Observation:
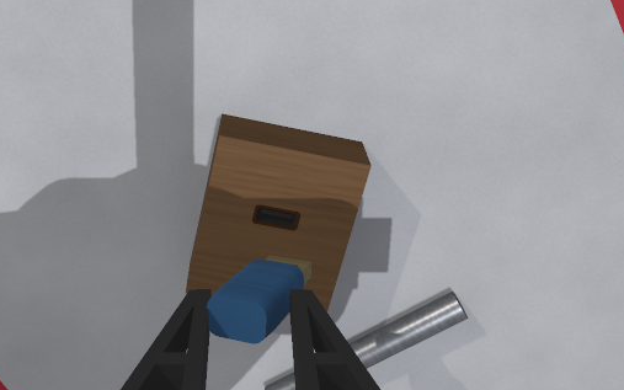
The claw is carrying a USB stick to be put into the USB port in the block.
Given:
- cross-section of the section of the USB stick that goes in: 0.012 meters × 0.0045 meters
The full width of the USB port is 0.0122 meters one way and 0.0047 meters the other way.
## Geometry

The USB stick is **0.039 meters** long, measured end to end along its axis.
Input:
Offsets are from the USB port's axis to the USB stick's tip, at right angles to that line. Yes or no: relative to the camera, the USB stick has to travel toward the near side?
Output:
Yes
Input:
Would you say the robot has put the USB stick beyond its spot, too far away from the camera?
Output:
Yes
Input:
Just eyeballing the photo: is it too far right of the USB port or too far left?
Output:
It's too far right.
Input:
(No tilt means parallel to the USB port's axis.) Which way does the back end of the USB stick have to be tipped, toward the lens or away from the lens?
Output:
Away from the lens
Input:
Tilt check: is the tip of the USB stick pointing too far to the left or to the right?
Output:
right
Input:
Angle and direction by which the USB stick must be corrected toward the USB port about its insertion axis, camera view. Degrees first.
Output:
12° clockwise
